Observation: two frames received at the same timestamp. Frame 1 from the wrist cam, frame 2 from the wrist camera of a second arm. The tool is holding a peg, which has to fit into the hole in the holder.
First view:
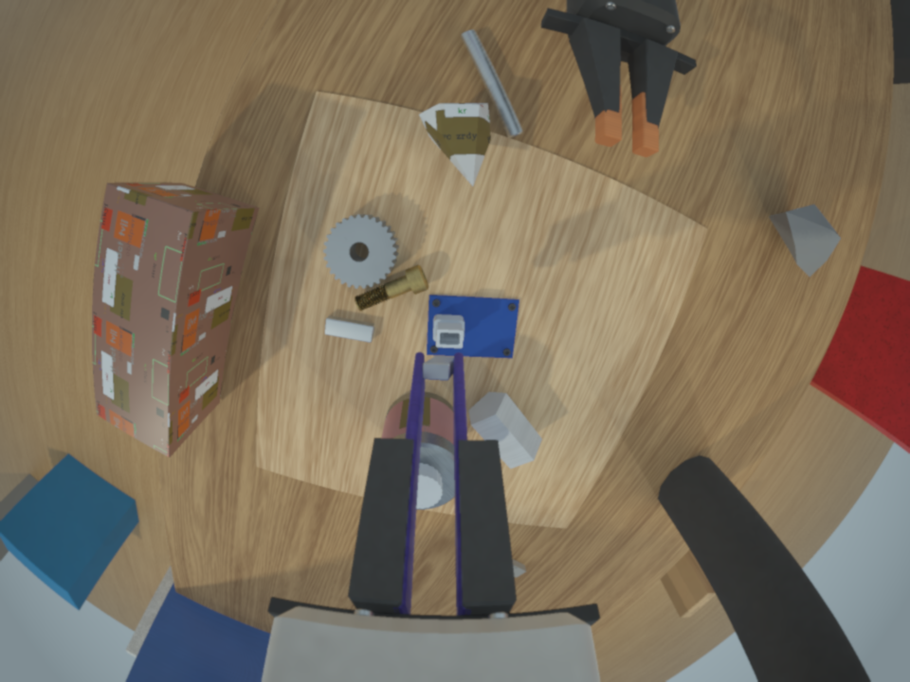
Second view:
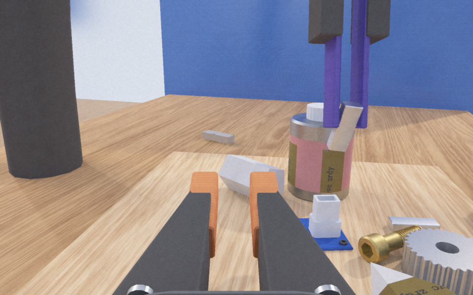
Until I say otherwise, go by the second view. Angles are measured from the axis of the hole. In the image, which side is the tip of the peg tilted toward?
Left

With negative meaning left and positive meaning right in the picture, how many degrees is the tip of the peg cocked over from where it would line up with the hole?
-14°

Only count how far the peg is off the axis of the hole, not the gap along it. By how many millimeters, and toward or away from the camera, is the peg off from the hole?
2.3 mm away from the camera.

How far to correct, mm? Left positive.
3.6 mm

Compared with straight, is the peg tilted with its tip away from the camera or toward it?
It's tilted with its tip away from the camera.

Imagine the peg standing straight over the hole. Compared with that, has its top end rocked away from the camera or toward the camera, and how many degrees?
Toward the camera, 13 degrees.
